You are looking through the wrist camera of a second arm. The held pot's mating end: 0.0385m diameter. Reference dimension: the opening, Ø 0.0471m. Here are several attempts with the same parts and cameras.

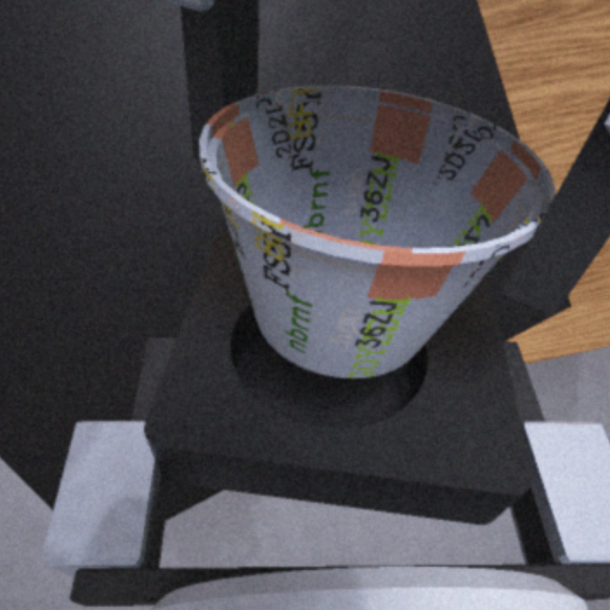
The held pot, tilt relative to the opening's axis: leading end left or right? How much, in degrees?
Left, 1 deg
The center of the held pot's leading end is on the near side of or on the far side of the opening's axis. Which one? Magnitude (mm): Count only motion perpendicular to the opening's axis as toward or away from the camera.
Far side, 2.7 mm
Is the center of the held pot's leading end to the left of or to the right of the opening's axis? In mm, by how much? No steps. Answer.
Right, 1.3 mm
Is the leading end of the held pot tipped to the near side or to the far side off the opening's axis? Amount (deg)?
Near side, 2 deg
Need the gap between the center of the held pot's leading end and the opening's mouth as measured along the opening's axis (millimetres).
8.0 mm

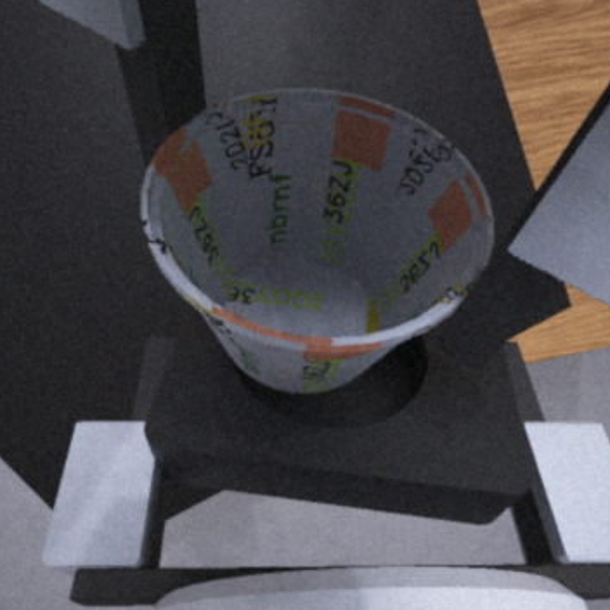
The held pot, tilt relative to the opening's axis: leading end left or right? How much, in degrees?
Left, 2 deg
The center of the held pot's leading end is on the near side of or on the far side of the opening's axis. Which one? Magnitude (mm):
Far side, 3.1 mm
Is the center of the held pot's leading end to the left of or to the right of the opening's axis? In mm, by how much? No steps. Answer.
Left, 7.4 mm
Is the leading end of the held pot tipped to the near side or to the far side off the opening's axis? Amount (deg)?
Far side, 11 deg
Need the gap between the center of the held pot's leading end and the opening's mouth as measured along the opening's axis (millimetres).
3.9 mm

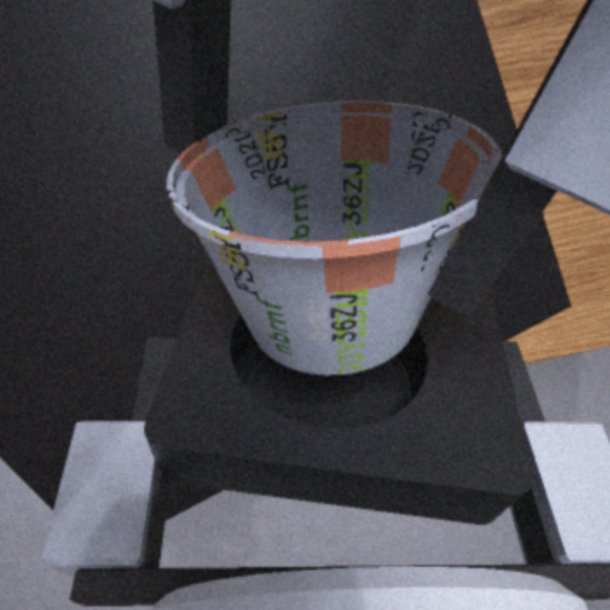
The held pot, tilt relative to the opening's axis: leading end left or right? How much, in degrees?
Right, 8 deg
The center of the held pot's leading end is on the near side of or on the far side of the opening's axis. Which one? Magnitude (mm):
Far side, 5.0 mm
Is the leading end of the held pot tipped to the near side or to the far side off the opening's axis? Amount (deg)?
Near side, 3 deg
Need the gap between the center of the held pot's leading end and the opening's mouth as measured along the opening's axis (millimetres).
4.7 mm

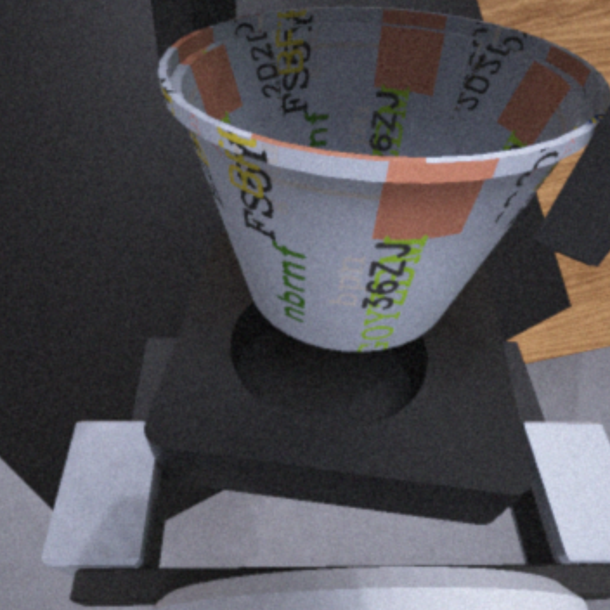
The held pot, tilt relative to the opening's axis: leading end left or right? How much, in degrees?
Right, 2 deg
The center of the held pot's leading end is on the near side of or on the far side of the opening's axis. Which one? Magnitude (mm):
Near side, 2.7 mm
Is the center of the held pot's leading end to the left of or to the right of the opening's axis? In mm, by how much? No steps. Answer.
Right, 1.3 mm
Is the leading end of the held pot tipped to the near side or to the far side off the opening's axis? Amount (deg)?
Near side, 1 deg
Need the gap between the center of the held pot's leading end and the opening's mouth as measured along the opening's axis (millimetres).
22.1 mm

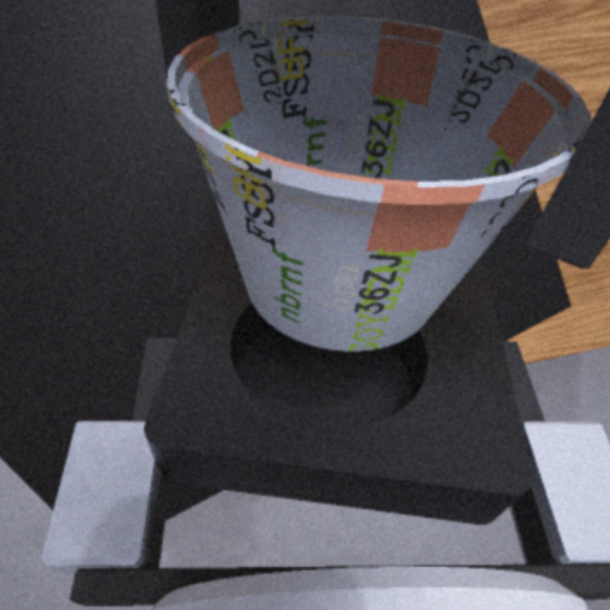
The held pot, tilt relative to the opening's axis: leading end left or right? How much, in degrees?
0 deg
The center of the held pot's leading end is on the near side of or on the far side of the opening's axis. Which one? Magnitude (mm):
0.0 mm
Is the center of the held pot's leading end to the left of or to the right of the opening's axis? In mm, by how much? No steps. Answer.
0.0 mm
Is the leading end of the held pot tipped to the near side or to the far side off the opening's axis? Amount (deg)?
0 deg
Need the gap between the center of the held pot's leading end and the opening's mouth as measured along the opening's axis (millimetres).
19.4 mm

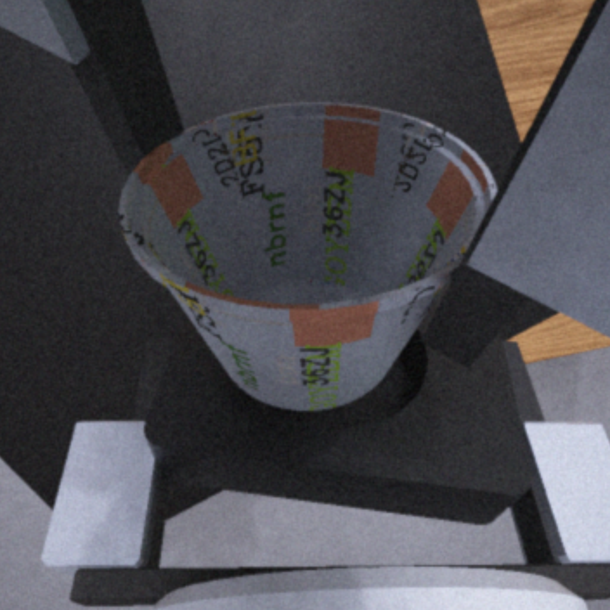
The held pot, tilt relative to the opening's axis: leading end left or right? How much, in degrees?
Right, 5 deg
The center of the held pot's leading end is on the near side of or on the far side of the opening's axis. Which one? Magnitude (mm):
Near side, 5.1 mm
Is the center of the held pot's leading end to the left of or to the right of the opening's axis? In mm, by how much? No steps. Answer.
Left, 5.3 mm
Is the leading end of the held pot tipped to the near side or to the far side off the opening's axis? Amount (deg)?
Far side, 1 deg
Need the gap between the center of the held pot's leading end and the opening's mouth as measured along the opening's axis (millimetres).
6.5 mm

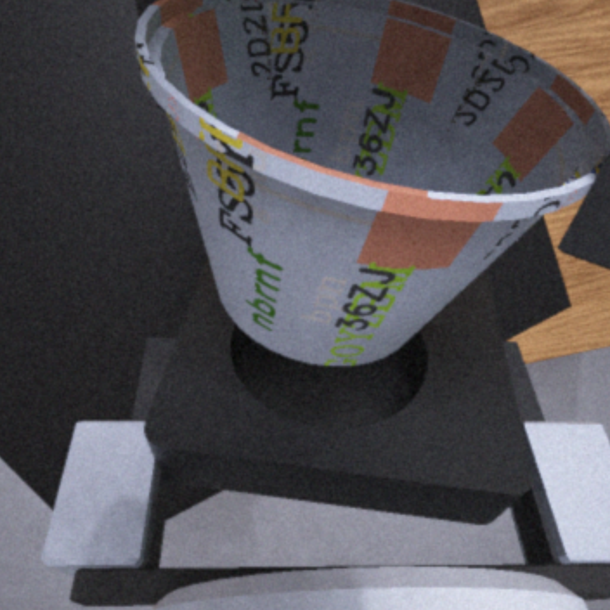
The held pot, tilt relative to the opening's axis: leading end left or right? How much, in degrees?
Left, 6 deg
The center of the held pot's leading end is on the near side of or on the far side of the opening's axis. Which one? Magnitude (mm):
Near side, 7.6 mm
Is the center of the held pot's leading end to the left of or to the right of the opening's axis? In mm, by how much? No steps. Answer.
Left, 3.7 mm
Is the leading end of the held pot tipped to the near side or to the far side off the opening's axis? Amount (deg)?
Far side, 1 deg
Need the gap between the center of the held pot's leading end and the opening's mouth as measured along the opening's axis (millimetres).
24.1 mm

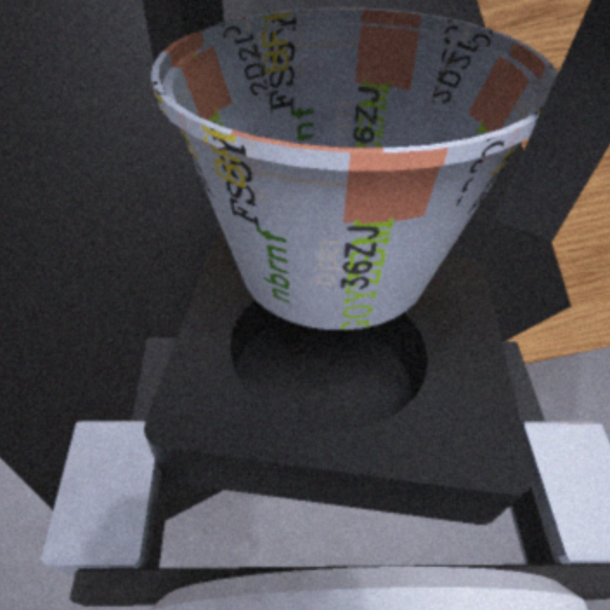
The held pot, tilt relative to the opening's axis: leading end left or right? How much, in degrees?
Right, 3 deg
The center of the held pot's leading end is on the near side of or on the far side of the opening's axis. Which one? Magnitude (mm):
Far side, 4.2 mm
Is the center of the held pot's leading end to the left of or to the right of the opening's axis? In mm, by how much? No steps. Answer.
Left, 1.9 mm
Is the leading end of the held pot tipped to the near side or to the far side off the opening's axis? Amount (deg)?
0 deg
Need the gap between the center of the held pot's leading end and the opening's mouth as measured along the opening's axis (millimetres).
20.0 mm
